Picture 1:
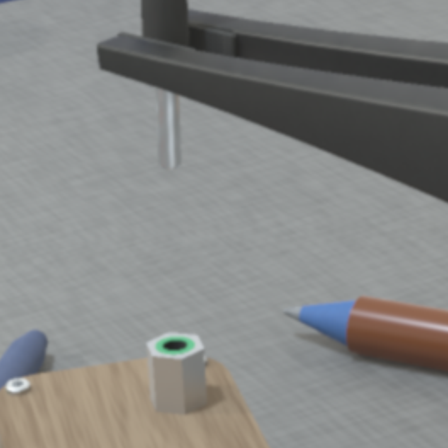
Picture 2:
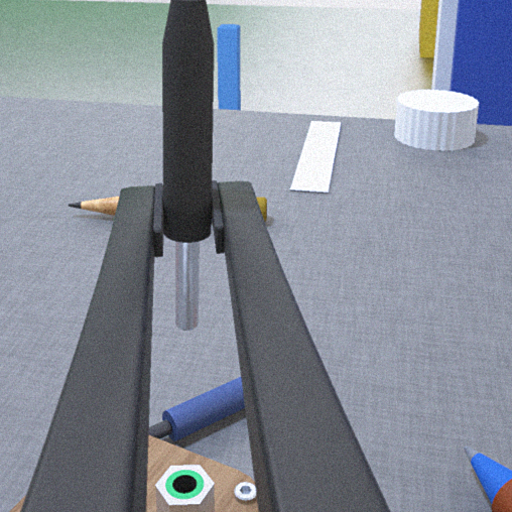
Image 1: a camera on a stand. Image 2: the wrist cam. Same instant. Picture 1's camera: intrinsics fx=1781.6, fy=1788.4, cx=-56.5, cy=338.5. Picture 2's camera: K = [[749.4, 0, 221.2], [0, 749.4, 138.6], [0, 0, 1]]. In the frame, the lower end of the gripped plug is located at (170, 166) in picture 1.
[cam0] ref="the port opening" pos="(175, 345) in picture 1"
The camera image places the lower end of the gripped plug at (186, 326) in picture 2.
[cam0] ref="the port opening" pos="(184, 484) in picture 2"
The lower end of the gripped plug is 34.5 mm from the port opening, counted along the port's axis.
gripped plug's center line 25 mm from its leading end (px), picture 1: (165, 26)
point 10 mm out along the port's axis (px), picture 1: (171, 296)
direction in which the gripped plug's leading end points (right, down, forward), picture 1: [0.09, 0.90, 0.43]
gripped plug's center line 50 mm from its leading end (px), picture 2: (188, 39)
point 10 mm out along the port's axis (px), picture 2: (183, 441)
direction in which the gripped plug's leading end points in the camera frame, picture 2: [-0.02, 0.94, 0.33]
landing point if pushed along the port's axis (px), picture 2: (191, 484)
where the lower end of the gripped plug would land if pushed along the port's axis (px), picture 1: (180, 343)
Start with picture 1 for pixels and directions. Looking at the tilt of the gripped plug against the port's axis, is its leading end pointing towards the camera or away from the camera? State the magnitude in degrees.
towards, 1°
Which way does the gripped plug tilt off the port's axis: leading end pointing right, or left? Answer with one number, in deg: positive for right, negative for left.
-1
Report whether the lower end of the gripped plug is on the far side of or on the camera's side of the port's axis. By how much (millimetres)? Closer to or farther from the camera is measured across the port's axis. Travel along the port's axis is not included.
far side, 0.8 mm
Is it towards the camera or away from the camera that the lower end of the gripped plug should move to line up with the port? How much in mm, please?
towards, 0.8 mm
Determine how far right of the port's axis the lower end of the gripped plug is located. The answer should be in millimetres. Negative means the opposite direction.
1.1
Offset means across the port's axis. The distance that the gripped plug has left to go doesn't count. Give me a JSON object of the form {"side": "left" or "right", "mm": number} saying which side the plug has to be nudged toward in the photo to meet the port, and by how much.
{"side": "left", "mm": 1.1}
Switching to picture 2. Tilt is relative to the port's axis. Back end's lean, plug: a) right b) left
a
